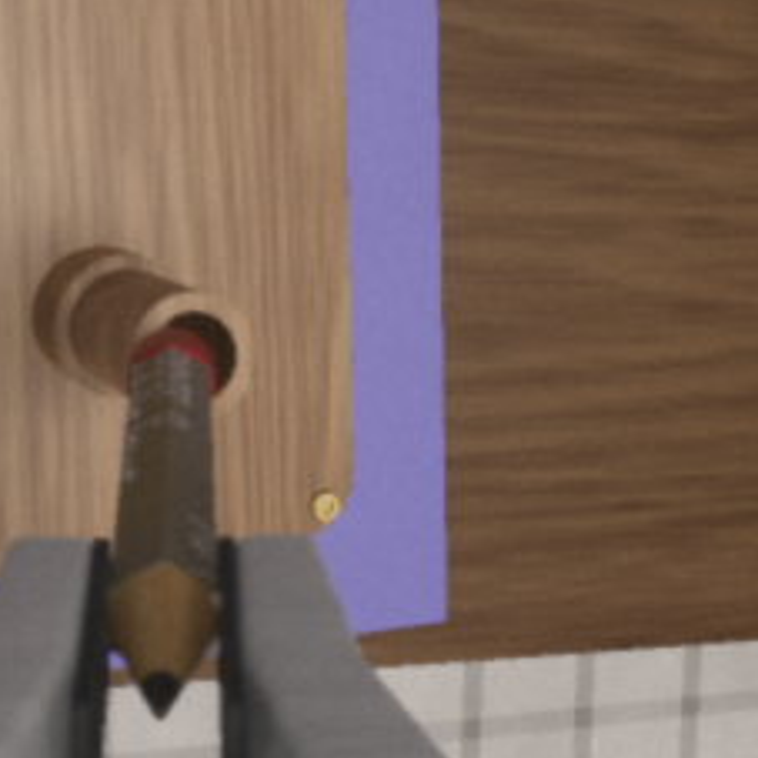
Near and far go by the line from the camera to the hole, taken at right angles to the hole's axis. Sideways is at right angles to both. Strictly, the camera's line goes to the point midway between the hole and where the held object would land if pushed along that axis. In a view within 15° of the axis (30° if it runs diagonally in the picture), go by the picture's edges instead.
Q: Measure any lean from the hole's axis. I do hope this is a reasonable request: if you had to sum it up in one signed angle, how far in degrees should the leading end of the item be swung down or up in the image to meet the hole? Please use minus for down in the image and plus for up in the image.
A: -15°
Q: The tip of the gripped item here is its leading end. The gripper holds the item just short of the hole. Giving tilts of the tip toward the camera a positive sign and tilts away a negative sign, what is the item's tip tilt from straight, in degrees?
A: -13°
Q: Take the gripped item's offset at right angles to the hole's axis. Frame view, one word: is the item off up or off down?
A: down
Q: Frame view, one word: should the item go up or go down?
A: up
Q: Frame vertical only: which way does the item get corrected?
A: Toward the top
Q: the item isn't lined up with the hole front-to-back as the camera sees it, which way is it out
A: forward, toward the camera
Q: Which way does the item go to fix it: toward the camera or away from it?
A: Away from the camera, 3 mm.
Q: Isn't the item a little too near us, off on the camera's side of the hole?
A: Yes
